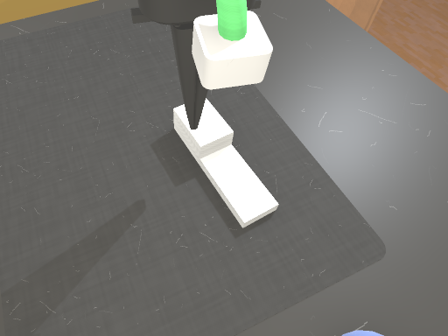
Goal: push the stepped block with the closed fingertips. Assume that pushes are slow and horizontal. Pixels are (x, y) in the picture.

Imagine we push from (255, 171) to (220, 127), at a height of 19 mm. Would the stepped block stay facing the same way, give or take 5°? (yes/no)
no
